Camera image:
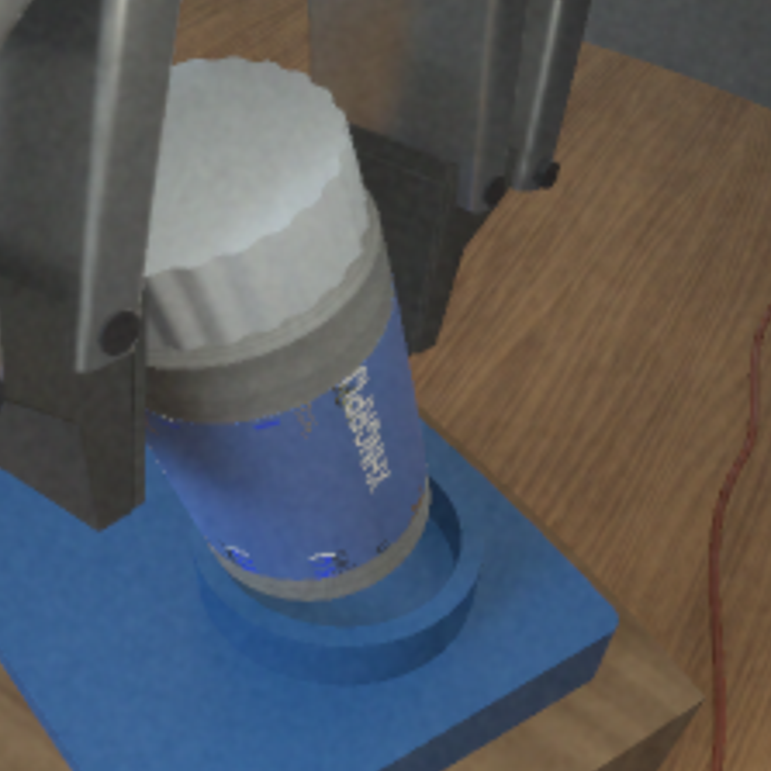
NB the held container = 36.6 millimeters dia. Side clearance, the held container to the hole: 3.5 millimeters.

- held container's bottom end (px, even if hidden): [315, 503]
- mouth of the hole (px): [337, 526]
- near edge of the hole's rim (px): [336, 626]
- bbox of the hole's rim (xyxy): [213, 441, 461, 626]
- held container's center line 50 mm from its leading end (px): [238, 303]
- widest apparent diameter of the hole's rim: 248 px
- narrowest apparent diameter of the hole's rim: 184 px
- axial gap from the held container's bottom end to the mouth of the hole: 14.6 mm
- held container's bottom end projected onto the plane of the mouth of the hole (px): [315, 560]
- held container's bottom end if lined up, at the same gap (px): [338, 470]
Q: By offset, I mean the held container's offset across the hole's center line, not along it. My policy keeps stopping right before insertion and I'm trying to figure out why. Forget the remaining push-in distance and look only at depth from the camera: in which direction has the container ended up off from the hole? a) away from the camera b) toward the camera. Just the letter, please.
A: b
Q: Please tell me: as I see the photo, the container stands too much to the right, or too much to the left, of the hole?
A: Too much to the left
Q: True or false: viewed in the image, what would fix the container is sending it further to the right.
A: True
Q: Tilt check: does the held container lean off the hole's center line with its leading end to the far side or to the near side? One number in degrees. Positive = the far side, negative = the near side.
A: 12
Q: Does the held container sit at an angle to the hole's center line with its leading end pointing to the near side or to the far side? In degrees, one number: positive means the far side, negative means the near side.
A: 12
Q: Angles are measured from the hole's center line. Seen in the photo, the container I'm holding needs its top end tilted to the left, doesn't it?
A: No
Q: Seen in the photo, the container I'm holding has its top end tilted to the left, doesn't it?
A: Yes
